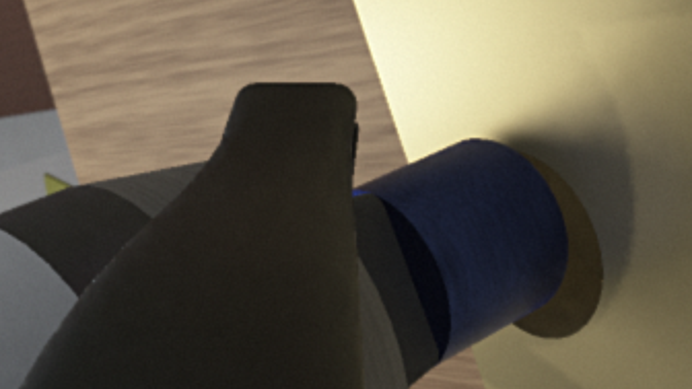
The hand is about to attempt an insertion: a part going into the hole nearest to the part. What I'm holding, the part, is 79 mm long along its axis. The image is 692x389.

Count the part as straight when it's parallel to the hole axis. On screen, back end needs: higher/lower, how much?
Higher, 1.9°
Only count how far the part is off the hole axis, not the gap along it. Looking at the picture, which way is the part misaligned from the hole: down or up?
Up
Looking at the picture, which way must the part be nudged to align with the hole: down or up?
Down
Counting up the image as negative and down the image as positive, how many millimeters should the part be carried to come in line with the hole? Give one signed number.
+4.8 mm
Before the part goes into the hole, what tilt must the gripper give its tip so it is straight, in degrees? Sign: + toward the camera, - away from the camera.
-1.6°
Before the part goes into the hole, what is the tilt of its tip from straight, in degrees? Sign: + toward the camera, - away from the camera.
+1.6°
